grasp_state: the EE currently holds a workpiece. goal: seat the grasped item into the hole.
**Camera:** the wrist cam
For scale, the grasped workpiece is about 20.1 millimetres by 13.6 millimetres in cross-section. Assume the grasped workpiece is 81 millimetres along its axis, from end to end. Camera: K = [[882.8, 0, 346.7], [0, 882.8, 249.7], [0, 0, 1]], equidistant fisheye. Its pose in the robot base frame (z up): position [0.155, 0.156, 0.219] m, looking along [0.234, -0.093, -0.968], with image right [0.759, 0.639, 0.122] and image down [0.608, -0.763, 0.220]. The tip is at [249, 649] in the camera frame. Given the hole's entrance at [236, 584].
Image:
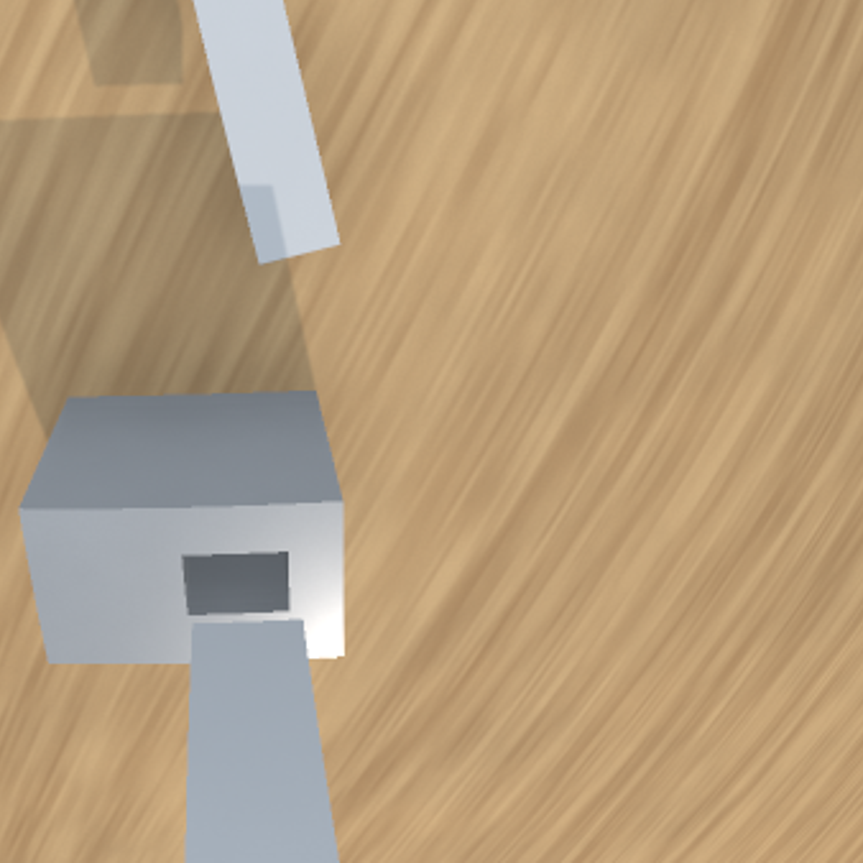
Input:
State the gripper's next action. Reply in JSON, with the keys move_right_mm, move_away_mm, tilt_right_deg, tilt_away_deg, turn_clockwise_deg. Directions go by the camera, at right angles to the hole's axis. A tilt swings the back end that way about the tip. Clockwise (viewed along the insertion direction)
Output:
{"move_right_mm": -2.1, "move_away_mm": 2.2, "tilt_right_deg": 0, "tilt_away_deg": 0, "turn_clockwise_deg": 0}

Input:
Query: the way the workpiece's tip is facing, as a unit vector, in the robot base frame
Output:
[0.00, 0.00, -1.00]

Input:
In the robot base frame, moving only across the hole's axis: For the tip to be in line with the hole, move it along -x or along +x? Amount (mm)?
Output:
0.2 mm -x

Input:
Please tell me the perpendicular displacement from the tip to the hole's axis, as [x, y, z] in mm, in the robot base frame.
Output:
[-0.2, -3.0, 0.0]

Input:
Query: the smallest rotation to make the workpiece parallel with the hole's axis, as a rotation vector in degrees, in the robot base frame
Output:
[0, 0, 0]

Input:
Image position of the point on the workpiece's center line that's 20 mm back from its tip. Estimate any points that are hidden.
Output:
[253, 721]

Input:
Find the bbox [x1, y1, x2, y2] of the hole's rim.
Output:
[181, 551, 290, 615]

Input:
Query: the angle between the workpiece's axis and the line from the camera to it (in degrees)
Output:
39

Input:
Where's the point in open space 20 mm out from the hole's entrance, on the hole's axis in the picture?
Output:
[238, 641]

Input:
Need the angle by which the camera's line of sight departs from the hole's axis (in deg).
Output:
34

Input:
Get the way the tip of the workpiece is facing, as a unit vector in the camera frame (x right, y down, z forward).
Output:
[-0.12, -0.22, 0.97]

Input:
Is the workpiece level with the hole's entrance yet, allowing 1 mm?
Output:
No

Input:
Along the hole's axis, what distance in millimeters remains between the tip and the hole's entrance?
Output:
25.3 mm

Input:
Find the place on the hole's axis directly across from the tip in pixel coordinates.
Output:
[238, 658]

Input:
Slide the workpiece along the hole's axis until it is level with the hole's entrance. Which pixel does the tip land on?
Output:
[246, 575]
